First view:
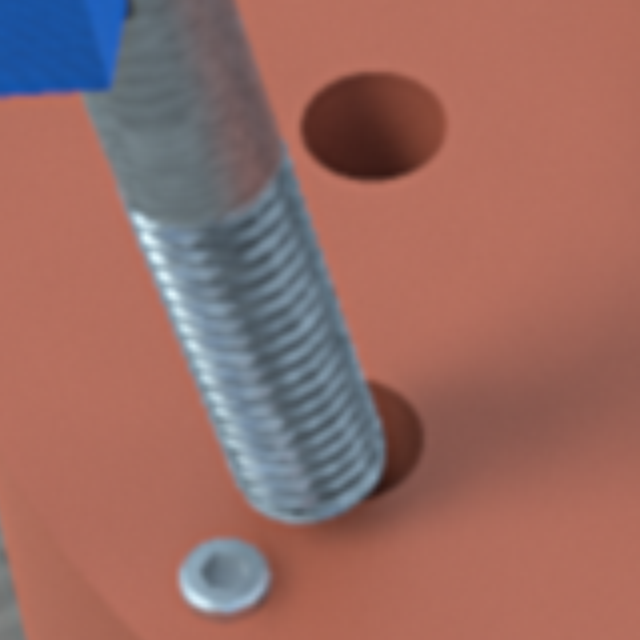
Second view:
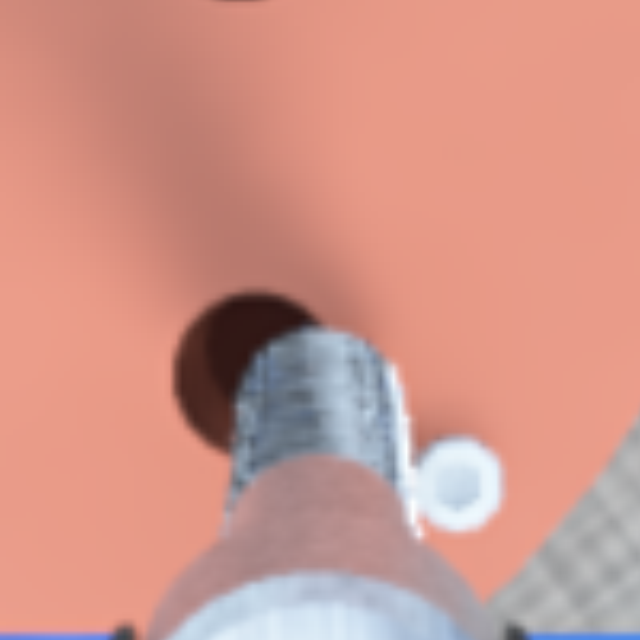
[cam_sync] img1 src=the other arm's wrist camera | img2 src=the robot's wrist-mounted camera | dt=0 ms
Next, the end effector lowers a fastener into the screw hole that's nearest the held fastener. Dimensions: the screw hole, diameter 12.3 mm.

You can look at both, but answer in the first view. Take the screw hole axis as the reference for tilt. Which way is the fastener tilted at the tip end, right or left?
Right

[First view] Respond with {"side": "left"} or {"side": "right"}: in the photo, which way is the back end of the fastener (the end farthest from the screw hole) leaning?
{"side": "left"}

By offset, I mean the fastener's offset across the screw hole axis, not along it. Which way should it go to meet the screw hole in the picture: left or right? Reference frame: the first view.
Right

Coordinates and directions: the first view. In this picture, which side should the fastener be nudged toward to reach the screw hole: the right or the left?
It should be nudged toward the right.

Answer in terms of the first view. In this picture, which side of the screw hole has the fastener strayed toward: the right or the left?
It has strayed toward the left.

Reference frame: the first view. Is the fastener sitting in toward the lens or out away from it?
in
